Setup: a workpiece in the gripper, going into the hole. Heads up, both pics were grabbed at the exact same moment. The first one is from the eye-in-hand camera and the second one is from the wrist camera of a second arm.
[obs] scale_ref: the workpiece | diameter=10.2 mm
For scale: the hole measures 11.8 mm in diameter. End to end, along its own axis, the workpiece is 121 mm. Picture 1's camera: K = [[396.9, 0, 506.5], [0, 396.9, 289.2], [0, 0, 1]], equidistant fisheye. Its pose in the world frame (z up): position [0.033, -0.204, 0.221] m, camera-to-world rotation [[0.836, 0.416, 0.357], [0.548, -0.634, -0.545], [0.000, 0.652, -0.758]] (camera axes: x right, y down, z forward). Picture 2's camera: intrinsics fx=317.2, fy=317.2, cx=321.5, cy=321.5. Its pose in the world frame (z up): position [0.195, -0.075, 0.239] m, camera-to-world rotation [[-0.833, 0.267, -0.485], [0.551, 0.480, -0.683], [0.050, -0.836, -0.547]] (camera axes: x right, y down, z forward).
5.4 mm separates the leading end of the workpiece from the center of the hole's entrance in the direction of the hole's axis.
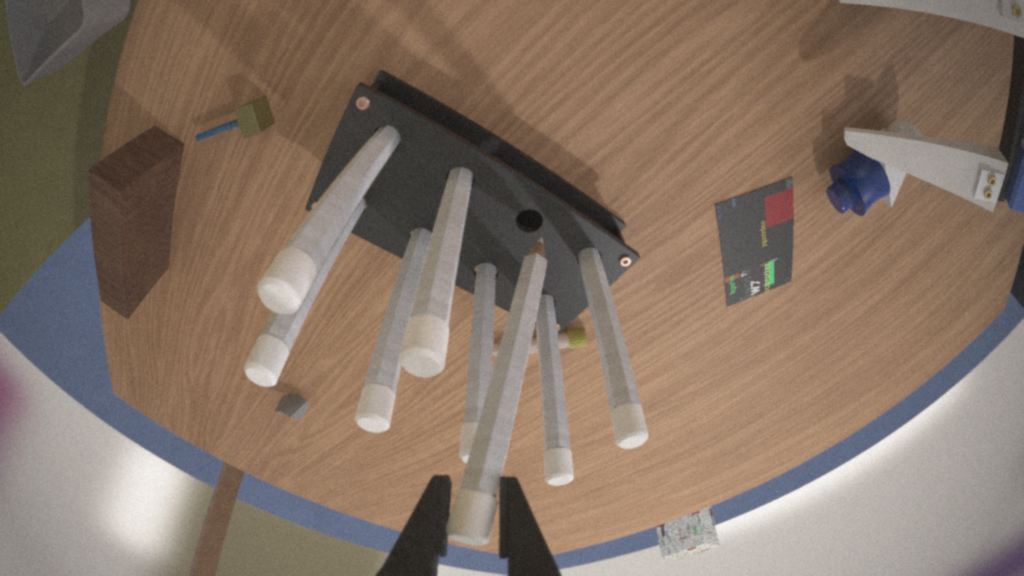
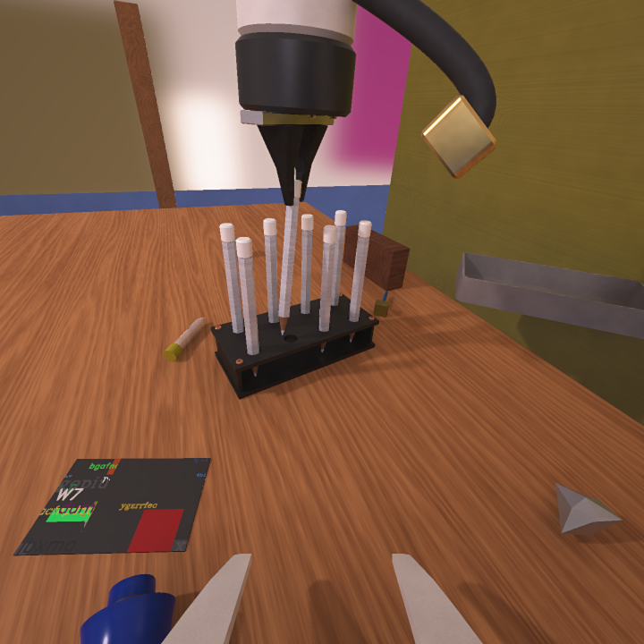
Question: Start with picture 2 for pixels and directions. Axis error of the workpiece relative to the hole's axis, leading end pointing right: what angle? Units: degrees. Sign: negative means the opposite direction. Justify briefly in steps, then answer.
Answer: Leading end at (282, 334)
50 mm back along its center line: (286, 277)
If it were straight, that would be at (281, 281)
The difference has a component of 5.7 px right
At about 1.29 px/mm, that's 5.7 / 1.29 = 4.4 mm
Its tail end leans asin(4.4 / 50) = 5° that way, so its leading end points left
Answer: -5

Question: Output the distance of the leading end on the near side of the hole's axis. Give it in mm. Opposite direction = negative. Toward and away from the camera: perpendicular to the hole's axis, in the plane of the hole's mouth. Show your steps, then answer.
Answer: Picture 2: leading end at (282, 334), hole at (290, 338)
Picture 1: leading end at (541, 238), hole at (529, 221)
Let g be the gap along the axis, d the offset away from picture 2's camera, and s the offset to the right in picture 2
s ≈ -7.0 mm
In picture 2 it looks 3.3 mm out along the axis: 0.81 g + 0.59 d + 0.01 s = 3.3
In picture 1 it looks 4.3 mm across the axis (right is positive): -0.92 d - 0.39 s = 4.3
Solving: g = 5.4 mm, d = -1.7 mm
Answer: 1.7

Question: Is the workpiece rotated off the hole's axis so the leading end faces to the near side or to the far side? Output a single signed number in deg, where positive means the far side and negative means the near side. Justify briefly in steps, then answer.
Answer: If it were straight, the workpiece would be seen about 54° from end-on
It's seen about 65° from end-on
Its tail end leans 65 - 54 = 11° to the far side, so its leading end points to the near side
Answer: -11

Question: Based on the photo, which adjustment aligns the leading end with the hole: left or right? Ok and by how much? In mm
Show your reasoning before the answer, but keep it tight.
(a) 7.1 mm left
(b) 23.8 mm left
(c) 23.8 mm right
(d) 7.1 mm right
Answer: Leading end at (282, 334), hole at (290, 338)
Gap along the axis ≈ 5.4 mm
Pushed straight in, it lands at (282, 339)
Its miss has a component of 8.2 px left
Scale that way ≈ 1.16 px/mm
Offset = 8.2 / 1.16 = 7.1 mm
Answer: d
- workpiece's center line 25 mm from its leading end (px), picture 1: (532, 274)
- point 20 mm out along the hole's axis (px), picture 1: (531, 247)
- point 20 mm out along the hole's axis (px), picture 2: (290, 319)
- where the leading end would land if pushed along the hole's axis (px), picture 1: (540, 231)

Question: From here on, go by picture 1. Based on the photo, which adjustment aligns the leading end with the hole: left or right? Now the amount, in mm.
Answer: left, 4.1 mm

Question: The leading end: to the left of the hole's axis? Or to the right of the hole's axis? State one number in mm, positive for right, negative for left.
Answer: 4.1
